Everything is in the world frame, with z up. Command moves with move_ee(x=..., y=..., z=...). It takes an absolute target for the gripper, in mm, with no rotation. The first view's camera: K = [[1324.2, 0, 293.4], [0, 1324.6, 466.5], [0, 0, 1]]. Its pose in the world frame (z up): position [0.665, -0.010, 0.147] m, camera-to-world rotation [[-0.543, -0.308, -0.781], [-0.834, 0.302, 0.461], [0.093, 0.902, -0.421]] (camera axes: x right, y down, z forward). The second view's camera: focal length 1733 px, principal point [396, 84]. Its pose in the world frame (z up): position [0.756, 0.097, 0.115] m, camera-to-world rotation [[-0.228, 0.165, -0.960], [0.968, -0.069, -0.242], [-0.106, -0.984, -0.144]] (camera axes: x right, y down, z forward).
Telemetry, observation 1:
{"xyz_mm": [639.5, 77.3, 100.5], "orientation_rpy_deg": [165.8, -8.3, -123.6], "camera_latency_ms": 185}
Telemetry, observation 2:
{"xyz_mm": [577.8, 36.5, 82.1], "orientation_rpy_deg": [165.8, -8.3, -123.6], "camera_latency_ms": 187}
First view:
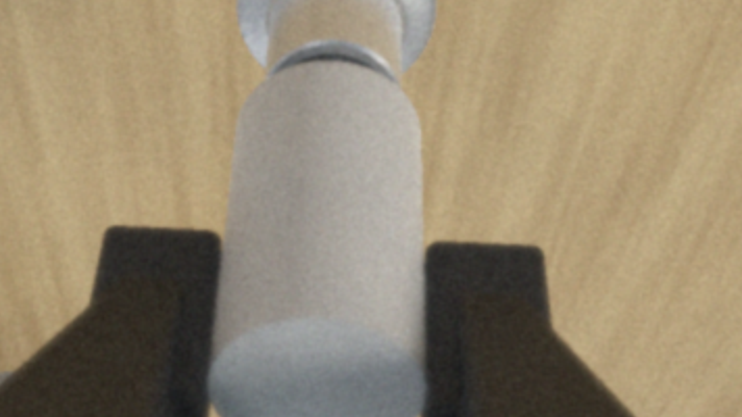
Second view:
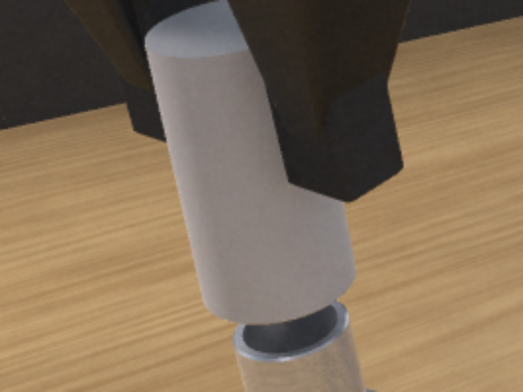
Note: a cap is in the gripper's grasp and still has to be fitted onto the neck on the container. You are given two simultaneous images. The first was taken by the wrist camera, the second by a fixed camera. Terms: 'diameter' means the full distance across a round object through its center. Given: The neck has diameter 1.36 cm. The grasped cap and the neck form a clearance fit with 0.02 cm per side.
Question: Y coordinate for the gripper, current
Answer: 36.5
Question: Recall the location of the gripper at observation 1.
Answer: [639.5, 77.3, 100.5]
